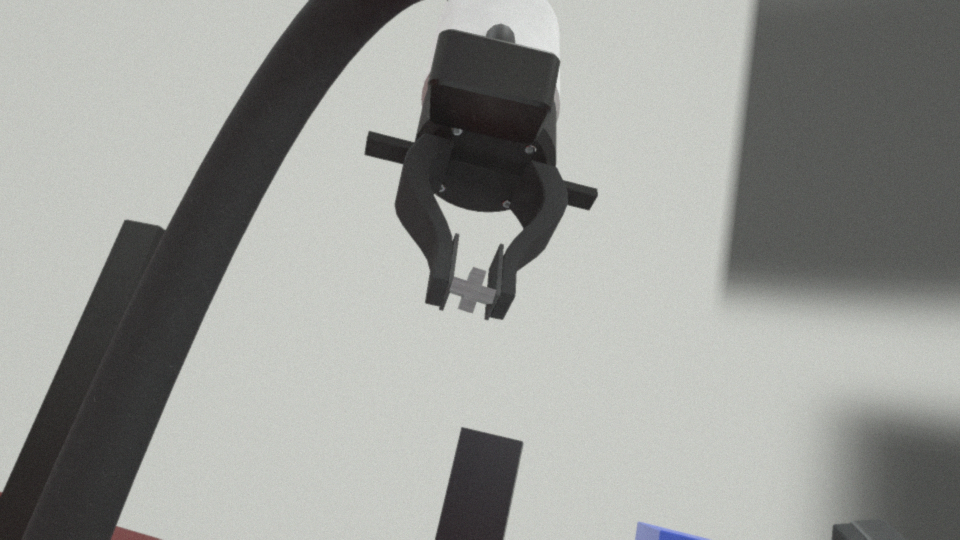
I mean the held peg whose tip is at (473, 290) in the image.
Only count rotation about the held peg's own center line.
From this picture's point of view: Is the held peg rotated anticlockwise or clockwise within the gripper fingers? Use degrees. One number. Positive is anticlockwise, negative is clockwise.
-6

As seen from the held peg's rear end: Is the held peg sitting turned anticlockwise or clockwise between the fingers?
Anticlockwise
